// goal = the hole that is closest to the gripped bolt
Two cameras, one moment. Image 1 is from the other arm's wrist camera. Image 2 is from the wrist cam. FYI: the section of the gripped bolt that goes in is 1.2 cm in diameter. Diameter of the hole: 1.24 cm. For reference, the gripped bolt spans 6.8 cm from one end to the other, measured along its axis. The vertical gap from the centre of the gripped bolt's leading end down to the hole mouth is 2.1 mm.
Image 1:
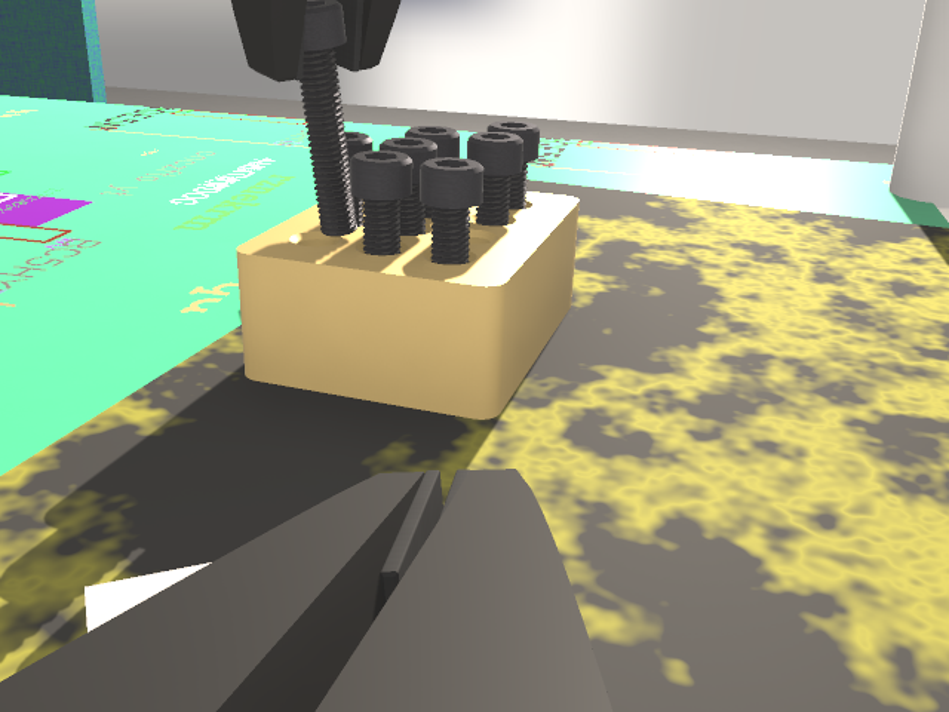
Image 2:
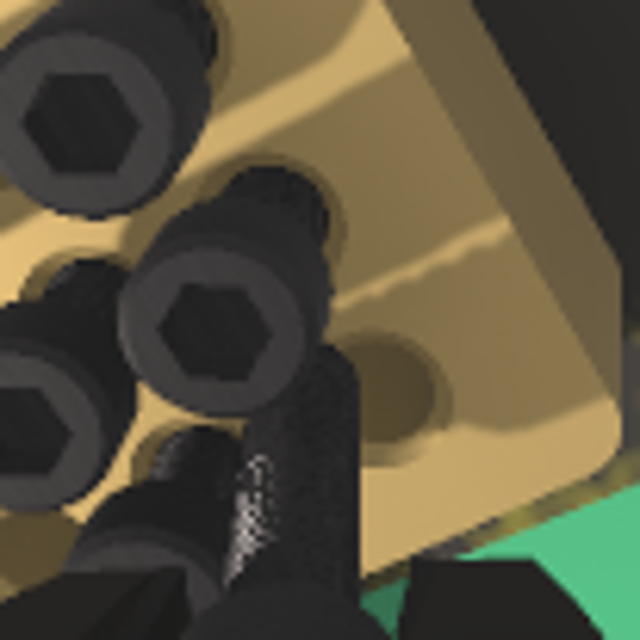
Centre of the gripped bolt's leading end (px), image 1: (339, 230)
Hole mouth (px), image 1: (316, 238)
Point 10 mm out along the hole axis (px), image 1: (315, 207)
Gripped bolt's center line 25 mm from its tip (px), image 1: (329, 152)
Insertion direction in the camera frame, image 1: [-0.03, 0.91, 0.41]
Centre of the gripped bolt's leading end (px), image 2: (304, 386)
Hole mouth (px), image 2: (375, 400)
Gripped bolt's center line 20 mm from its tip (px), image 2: (299, 471)
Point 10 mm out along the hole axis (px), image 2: (364, 441)
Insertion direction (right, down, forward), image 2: [0.13, -0.40, 0.91]
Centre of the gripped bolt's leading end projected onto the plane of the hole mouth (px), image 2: (307, 378)
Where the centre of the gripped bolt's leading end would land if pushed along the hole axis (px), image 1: (339, 236)
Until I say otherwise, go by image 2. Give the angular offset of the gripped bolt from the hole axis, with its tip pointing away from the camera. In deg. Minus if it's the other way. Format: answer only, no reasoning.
2.3
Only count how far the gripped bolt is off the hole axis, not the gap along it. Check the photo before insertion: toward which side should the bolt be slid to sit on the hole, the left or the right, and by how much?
The right, 7.6 mm
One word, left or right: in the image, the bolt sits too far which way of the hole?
left
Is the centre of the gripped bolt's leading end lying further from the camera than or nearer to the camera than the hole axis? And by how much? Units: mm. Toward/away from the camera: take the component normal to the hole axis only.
0.1 mm nearer
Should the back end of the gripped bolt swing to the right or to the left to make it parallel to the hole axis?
Left
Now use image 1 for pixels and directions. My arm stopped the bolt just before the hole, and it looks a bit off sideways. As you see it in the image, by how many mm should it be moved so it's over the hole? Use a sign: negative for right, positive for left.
+7.3 mm
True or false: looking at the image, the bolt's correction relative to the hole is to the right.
False
